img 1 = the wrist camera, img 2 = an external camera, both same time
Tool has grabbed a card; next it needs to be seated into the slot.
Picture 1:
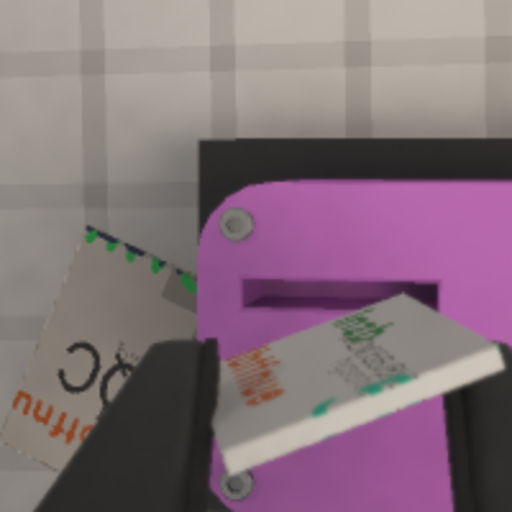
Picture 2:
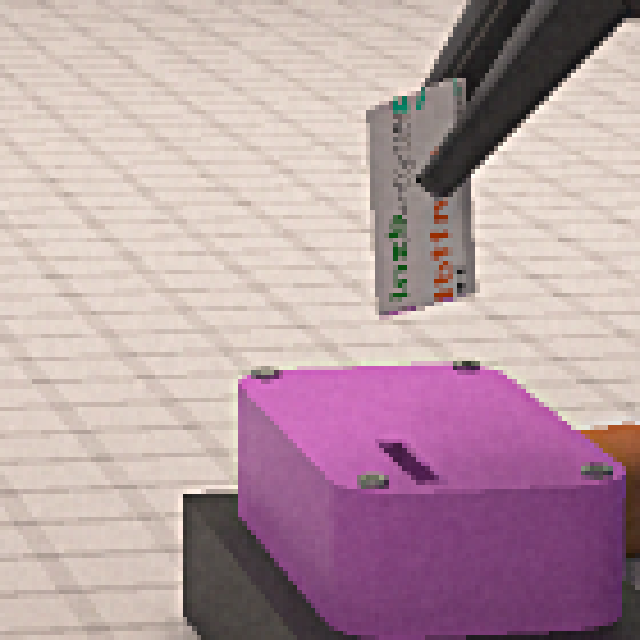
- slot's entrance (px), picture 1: [337, 295]
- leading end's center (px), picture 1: [303, 340]
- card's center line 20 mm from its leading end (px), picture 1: [338, 378]
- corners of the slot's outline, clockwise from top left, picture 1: [241, 279], [437, 283], [437, 312], [241, 307]
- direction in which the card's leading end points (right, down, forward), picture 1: [-0.18, -0.04, 0.98]
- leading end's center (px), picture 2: [426, 305]
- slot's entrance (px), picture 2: [410, 461]
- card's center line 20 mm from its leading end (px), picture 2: [419, 172]
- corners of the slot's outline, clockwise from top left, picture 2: [377, 442], [401, 441], [444, 481], [420, 482]
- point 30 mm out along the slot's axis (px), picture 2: [413, 264]
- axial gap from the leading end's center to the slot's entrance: 24 mm
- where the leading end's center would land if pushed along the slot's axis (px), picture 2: [423, 460]
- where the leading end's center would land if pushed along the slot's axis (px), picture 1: [337, 311]
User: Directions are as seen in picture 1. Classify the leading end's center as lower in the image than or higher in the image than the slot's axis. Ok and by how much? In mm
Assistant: 2 mm lower
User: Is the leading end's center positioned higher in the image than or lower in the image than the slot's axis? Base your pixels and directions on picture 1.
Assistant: lower
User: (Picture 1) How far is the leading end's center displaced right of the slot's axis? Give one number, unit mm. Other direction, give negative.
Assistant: 0
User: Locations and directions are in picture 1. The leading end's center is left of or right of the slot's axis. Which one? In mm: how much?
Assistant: 0 mm
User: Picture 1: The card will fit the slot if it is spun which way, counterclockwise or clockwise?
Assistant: clockwise
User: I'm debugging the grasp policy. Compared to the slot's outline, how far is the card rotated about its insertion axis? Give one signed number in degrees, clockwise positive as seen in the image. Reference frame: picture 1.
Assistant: -19°
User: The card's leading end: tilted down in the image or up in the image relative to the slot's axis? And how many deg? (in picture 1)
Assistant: 1° up
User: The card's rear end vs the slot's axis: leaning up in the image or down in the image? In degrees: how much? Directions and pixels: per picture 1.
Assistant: 1° down
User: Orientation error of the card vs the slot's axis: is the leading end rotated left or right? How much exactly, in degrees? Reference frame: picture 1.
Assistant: 20° left
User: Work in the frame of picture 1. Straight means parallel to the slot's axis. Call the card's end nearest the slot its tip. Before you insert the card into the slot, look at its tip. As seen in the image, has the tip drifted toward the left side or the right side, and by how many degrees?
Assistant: The left side, 20 degrees
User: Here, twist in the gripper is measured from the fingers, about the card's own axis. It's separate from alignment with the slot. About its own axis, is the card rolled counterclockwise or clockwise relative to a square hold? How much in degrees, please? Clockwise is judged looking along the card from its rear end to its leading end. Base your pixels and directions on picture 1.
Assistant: 19° counterclockwise
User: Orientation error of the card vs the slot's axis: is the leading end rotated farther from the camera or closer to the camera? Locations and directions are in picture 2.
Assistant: closer
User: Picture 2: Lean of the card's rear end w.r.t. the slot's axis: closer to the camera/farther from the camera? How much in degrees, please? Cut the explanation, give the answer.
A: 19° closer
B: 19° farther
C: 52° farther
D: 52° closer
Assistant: B
